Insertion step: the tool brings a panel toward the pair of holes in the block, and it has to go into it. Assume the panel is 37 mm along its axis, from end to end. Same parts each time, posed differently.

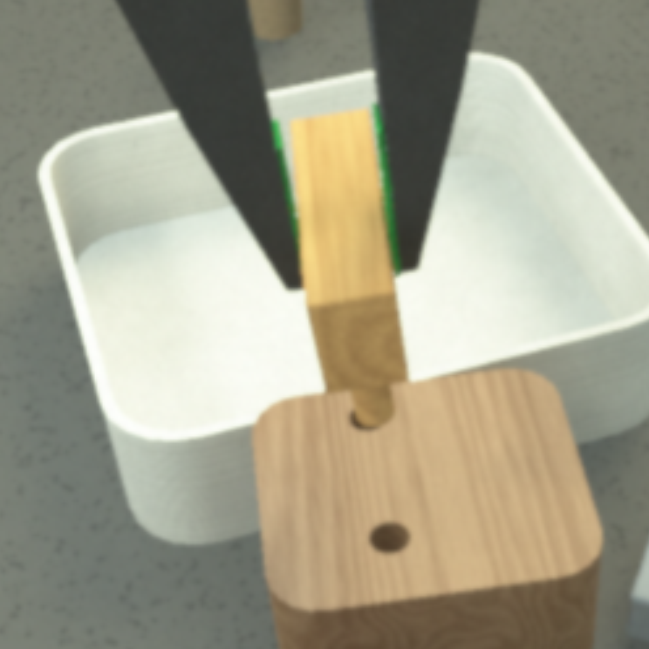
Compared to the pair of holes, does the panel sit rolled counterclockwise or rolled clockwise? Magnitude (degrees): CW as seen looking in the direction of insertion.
clockwise, 2°
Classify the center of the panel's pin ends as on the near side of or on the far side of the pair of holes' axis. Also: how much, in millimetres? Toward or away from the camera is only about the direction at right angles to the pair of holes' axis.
far side, 8.4 mm
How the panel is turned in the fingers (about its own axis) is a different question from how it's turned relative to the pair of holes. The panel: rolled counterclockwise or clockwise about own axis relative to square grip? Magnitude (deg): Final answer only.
clockwise, 3°
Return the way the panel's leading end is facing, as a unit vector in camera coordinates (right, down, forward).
[0.10, 0.64, 0.76]

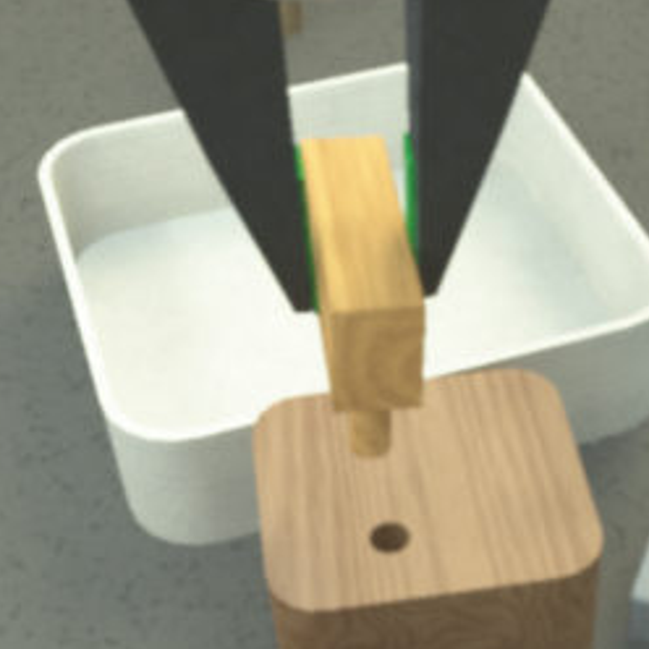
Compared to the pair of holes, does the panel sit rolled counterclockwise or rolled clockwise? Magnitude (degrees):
0°
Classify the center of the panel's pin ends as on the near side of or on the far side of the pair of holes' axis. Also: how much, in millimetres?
near side, 5.5 mm
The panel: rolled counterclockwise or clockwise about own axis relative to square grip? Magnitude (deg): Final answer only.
0°
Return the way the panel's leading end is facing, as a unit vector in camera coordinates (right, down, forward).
[-0.04, 0.72, 0.69]
